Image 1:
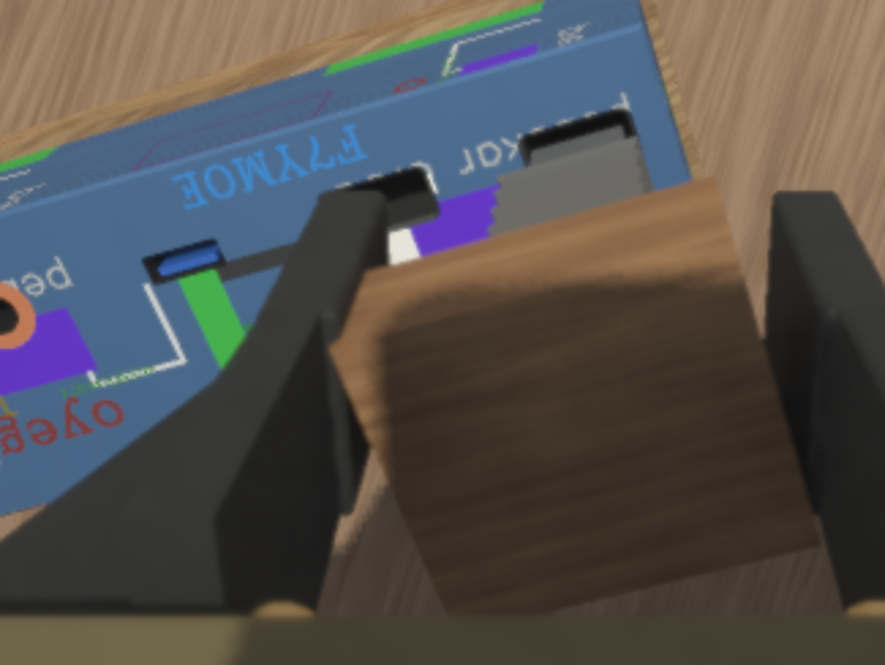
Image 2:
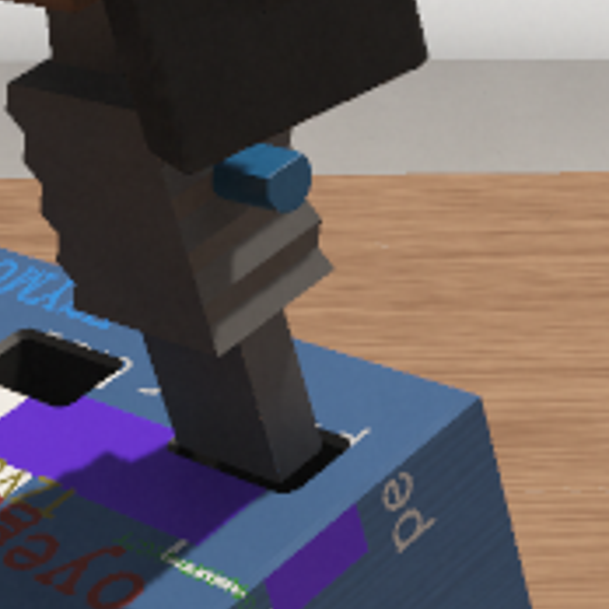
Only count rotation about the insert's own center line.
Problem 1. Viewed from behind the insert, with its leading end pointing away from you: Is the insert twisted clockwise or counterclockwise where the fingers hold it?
Counterclockwise

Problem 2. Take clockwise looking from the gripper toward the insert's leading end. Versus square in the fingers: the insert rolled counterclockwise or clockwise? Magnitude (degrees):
16.9° counterclockwise

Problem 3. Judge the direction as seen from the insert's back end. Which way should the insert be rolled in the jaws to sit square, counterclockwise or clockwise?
Clockwise

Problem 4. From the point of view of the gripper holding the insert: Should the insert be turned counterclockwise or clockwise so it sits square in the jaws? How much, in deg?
16.9° clockwise

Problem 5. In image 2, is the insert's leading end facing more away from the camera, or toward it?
Away
